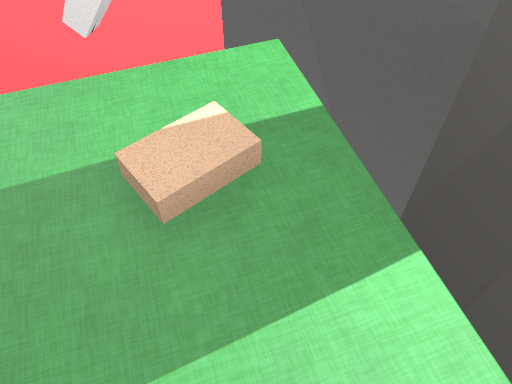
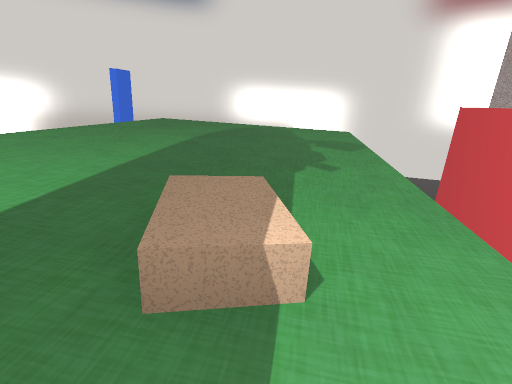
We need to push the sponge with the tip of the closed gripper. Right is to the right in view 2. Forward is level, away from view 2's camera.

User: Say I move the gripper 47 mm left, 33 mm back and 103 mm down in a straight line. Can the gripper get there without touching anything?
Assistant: Yes.
